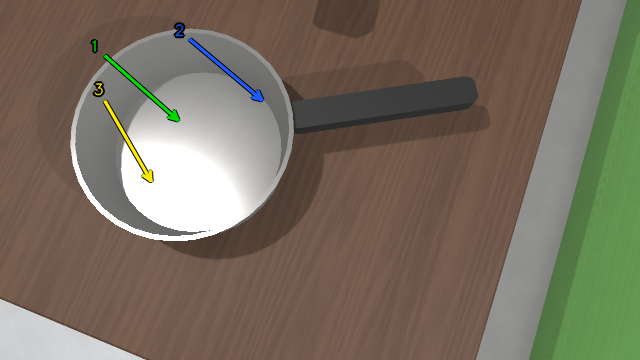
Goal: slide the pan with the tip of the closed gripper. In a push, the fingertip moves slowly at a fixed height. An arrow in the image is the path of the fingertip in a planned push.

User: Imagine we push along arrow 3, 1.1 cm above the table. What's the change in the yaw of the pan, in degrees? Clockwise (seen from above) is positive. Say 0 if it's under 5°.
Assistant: -23
